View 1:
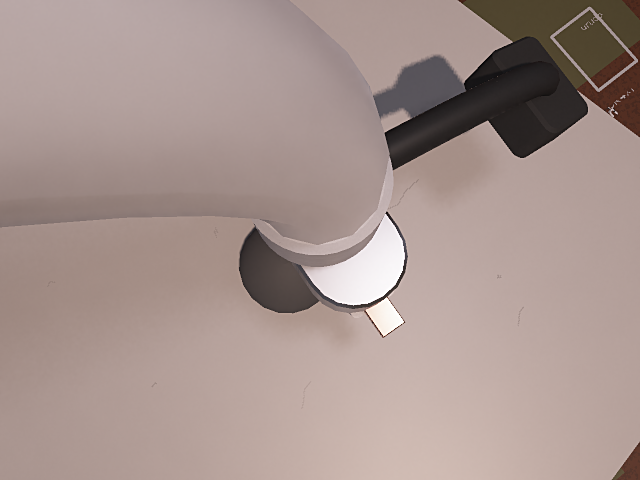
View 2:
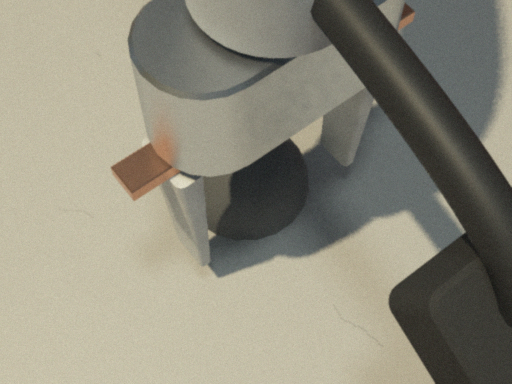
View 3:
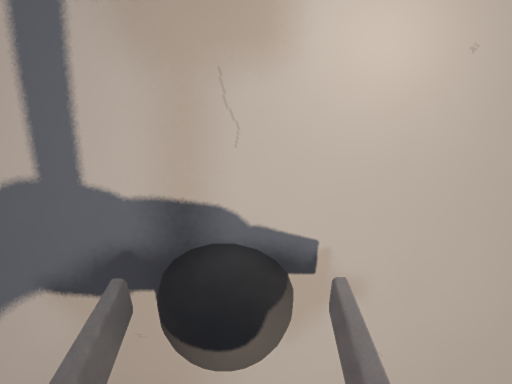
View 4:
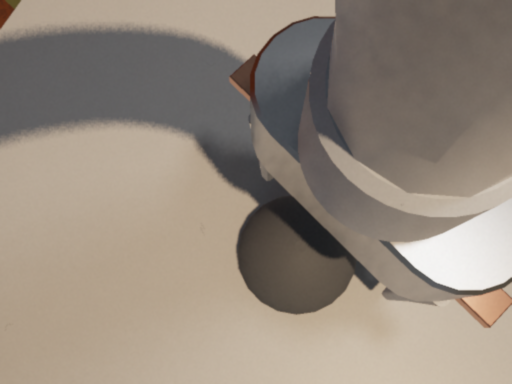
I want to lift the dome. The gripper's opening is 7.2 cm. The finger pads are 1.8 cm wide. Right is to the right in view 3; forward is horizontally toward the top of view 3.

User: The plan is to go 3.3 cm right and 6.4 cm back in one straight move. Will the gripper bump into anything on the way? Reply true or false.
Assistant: true
